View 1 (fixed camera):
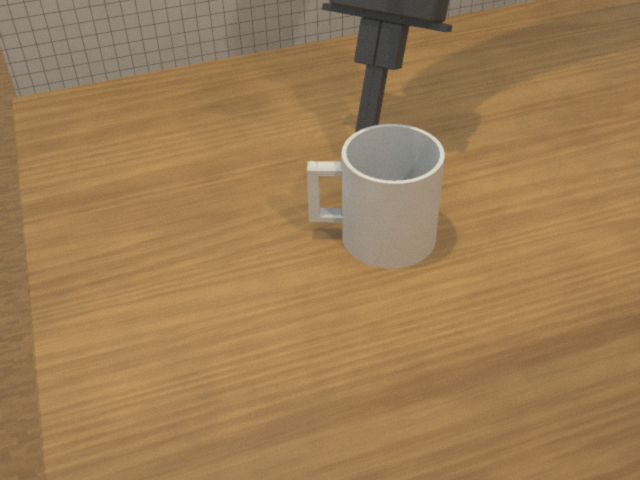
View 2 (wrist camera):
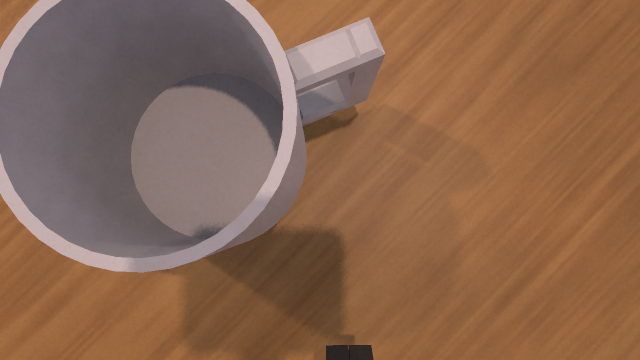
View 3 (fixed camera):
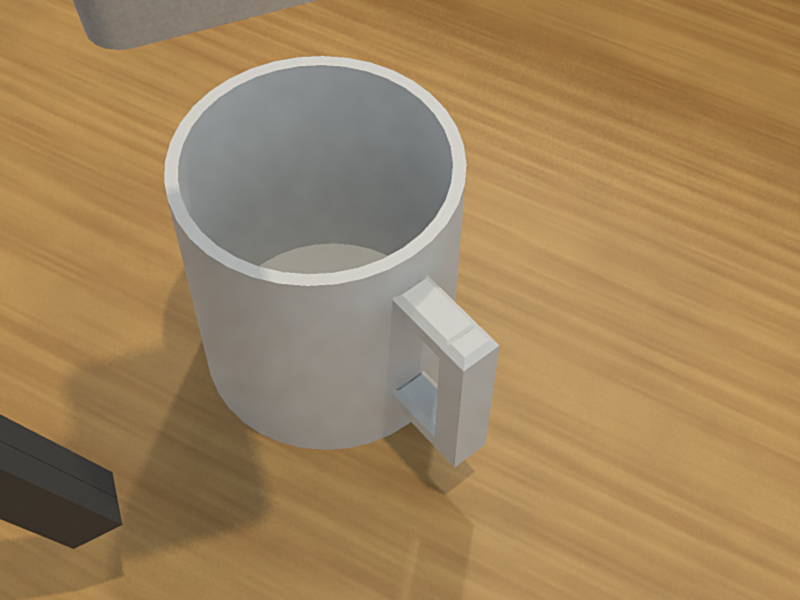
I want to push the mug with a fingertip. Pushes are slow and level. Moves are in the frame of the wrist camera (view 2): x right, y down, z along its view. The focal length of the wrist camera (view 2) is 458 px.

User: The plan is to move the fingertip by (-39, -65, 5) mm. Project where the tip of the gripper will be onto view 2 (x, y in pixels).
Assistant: (241, 177)

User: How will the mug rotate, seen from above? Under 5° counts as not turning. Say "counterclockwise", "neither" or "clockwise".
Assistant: neither
